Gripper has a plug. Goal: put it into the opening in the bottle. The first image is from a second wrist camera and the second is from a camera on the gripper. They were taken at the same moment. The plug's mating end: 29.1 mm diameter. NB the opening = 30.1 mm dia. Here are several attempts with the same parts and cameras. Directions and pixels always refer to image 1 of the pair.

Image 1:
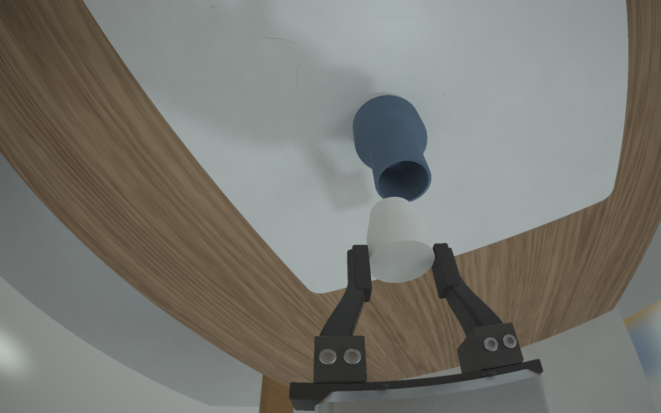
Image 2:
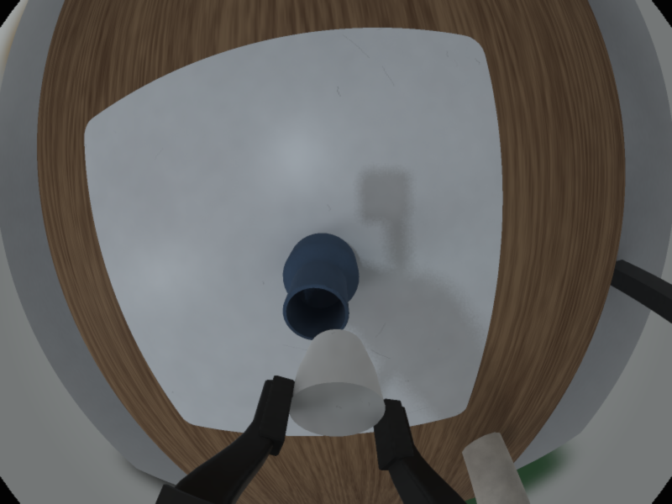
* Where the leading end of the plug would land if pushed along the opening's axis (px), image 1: [385, 183]
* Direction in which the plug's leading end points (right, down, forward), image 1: [0.00, -0.67, 0.75]

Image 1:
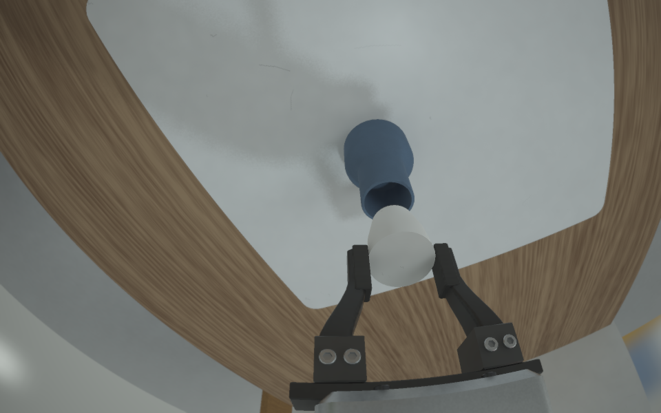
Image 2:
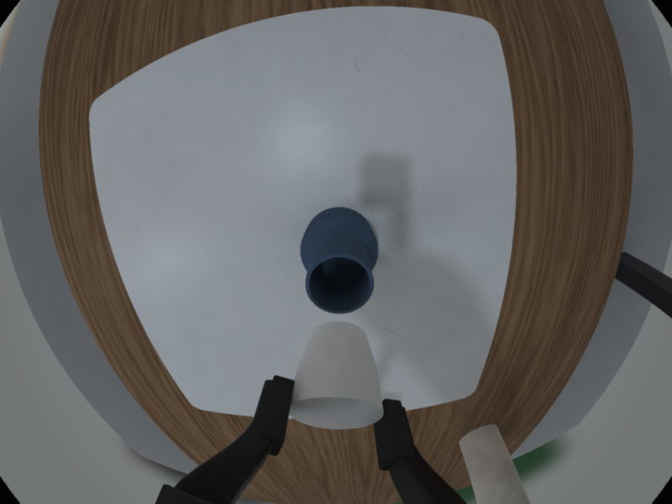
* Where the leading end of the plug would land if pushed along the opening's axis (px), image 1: [385, 191]
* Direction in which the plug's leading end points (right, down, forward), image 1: [0.04, -0.45, 0.89]

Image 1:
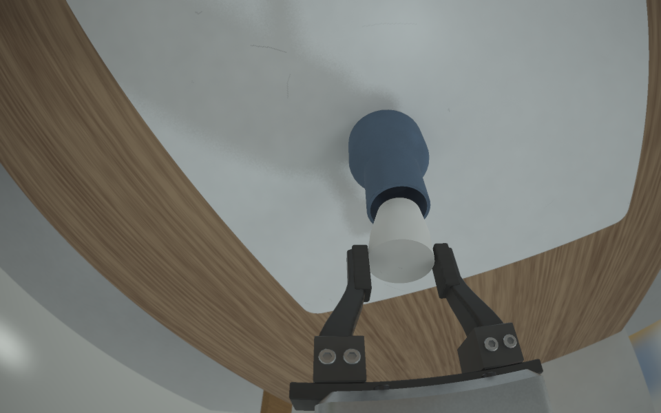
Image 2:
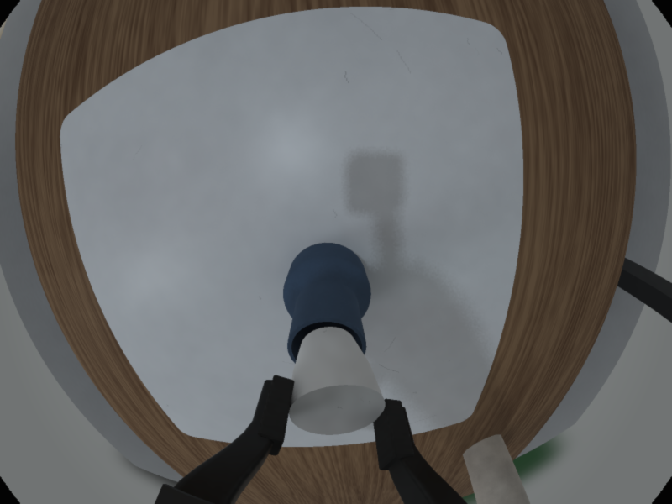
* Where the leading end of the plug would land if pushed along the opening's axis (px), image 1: [398, 212]
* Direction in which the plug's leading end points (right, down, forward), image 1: [0.13, -0.64, 0.76]

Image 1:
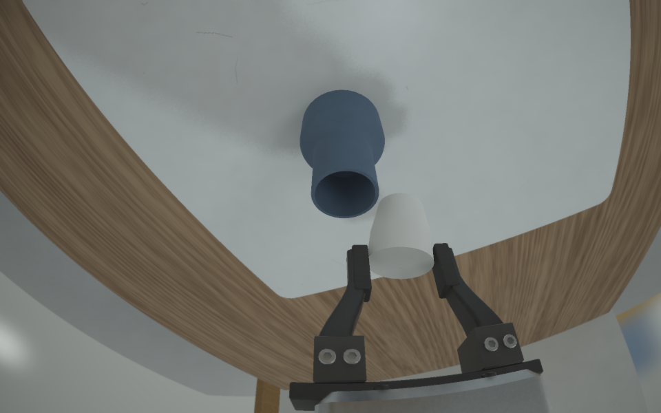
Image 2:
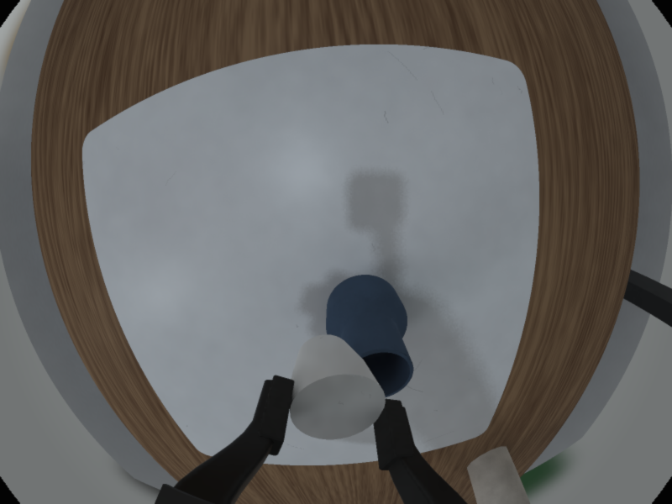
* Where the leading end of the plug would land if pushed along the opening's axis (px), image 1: [399, 204]
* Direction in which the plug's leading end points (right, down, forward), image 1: [0.13, -0.78, 0.61]

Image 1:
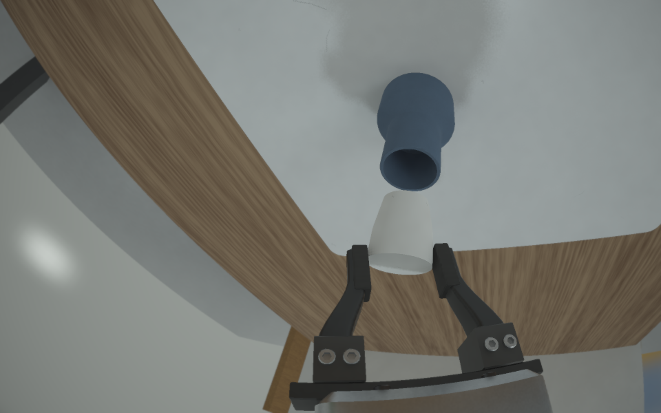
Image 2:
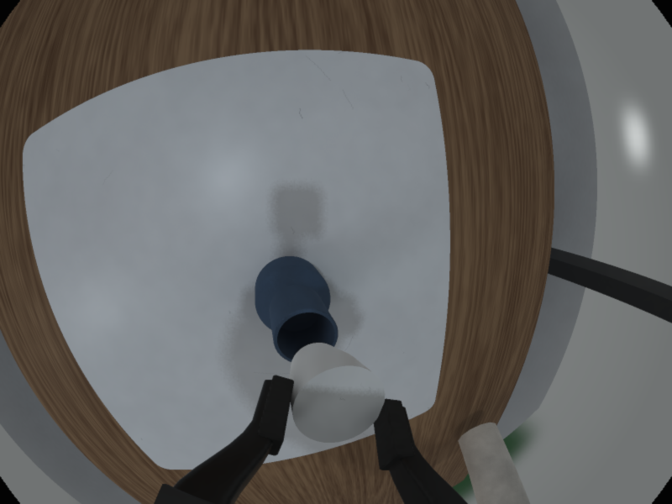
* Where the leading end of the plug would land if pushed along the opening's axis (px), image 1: [410, 170]
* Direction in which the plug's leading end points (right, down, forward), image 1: [0.19, -0.88, 0.43]

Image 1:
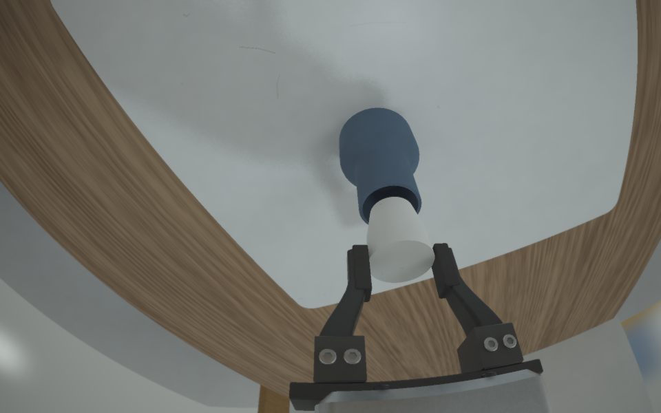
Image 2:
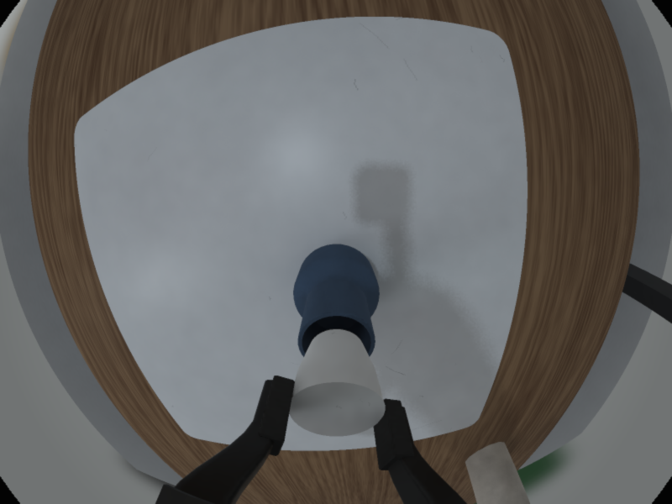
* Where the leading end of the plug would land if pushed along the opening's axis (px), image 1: [390, 208]
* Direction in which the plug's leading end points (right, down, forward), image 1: [0.00, -0.67, 0.75]
